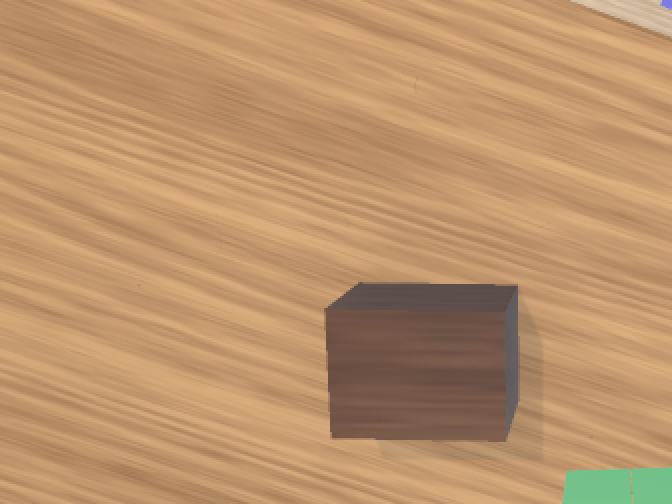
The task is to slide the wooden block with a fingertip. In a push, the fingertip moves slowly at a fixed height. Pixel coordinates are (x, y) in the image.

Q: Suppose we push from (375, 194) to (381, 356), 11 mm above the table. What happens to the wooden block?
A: It slides, and turns counterclockwise by about 25° (seen from above).
